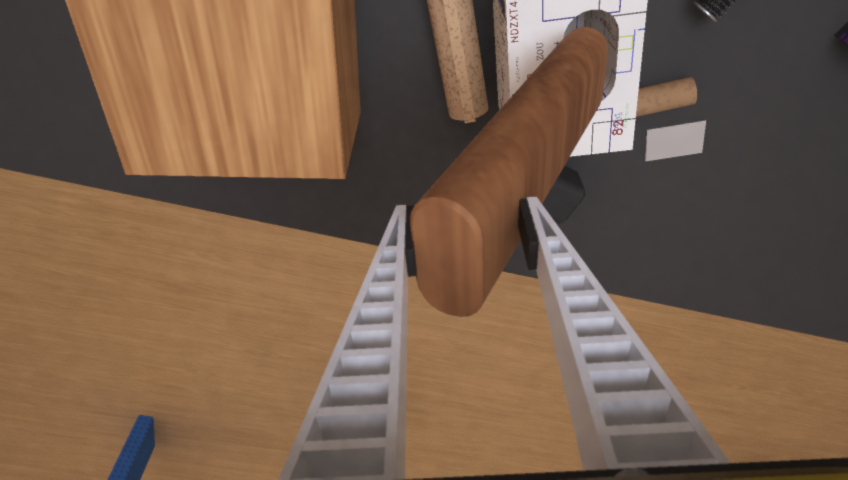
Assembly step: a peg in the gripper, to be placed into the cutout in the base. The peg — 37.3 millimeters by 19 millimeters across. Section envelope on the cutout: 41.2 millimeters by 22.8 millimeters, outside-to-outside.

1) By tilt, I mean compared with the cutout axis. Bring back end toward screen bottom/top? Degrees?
Toward screen top, 2°
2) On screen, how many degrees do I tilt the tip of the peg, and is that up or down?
2°, down
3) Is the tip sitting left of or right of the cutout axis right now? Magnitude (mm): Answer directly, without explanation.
Left, 4.5 mm
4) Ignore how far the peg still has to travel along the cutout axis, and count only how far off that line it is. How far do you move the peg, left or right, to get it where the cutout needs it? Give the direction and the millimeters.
4.5 mm right
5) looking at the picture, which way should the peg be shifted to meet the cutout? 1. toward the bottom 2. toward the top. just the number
2
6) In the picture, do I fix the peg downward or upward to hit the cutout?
Fix it upward in the picture.
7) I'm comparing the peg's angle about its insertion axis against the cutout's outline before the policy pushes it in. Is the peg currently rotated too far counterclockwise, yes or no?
No.
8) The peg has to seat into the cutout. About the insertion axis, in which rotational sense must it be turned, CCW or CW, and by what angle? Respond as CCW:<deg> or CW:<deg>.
CCW:4
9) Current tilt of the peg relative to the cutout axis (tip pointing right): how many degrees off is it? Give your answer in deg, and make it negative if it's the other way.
+27
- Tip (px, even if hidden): (582, 72)
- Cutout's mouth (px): (589, 60)
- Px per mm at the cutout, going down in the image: 2.4
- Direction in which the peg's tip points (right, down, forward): [0.44, -0.57, 0.70]
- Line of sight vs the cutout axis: 24°
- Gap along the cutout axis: 8.1 mm
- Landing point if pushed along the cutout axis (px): (578, 65)
